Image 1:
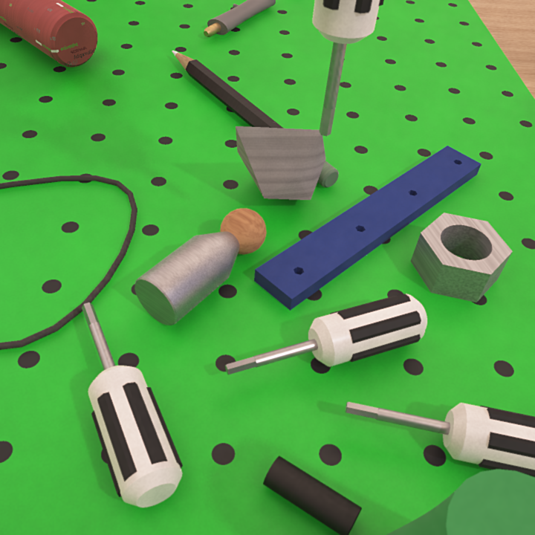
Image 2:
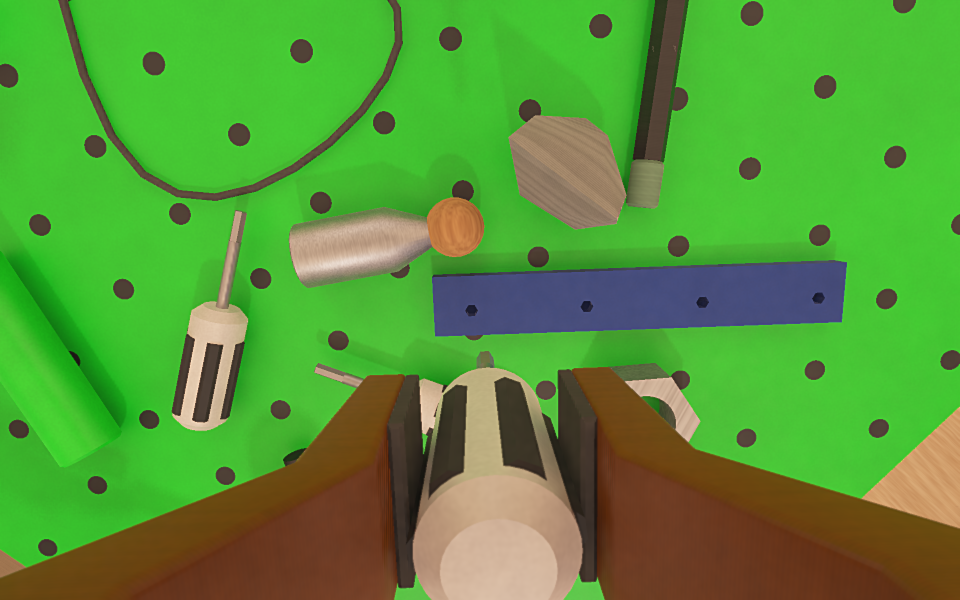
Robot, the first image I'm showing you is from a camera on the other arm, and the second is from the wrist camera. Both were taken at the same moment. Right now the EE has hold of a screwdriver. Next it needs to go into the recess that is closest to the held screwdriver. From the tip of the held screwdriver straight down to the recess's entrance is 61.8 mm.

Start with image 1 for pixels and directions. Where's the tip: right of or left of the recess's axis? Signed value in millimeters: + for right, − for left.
1
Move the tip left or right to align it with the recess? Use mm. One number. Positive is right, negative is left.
-1
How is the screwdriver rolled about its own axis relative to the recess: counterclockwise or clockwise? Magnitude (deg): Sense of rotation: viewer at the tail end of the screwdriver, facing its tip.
0°
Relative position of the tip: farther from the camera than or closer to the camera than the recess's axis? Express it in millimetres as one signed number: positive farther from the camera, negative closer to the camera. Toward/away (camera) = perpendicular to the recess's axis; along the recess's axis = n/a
3
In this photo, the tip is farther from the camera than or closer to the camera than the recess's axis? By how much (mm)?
farther, 3 mm
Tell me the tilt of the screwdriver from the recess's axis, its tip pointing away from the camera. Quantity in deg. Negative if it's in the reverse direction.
0
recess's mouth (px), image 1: (298, 270)
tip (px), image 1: (324, 133)
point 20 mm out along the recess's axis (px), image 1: (304, 234)
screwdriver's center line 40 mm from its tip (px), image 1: (345, 8)
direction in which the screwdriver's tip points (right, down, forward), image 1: [-0.07, 0.69, 0.72]
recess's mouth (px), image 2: (471, 310)
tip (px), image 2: (484, 358)
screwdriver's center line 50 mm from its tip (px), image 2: (491, 456)
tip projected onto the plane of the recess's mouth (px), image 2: (481, 306)
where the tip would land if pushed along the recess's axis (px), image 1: (302, 265)
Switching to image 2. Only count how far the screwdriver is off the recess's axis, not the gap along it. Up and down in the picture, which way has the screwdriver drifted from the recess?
Up
